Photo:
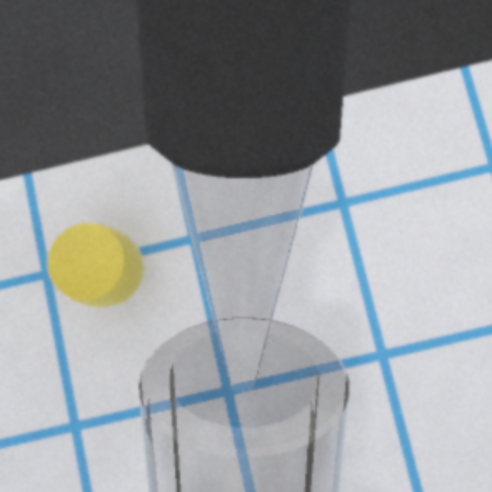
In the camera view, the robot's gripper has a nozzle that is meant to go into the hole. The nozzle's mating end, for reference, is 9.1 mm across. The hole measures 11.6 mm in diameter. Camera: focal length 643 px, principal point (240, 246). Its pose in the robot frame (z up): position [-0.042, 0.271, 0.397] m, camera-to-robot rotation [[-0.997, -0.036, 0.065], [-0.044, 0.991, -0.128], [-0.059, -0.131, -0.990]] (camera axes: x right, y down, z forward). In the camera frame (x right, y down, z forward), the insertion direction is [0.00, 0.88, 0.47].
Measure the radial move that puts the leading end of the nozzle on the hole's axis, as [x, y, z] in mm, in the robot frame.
[0.0, -0.8, -1.2]
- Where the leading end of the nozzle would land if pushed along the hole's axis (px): (242, 386)

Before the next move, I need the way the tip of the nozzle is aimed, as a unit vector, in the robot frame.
[0.00, 0.81, -0.58]
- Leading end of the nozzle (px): (242, 384)
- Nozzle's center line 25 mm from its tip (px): (243, 41)
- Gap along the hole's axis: 0.2 mm

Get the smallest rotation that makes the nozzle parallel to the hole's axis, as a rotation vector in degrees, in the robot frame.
[0, 0, 0]

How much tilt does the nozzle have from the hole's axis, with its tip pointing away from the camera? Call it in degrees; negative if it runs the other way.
0

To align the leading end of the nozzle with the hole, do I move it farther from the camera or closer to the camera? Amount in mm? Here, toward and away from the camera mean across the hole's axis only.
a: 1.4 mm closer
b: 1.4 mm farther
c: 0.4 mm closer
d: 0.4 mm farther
b

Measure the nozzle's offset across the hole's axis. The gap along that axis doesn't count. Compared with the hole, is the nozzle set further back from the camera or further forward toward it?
Further forward
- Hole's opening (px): (244, 374)
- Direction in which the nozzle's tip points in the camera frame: [0.00, 0.88, 0.47]
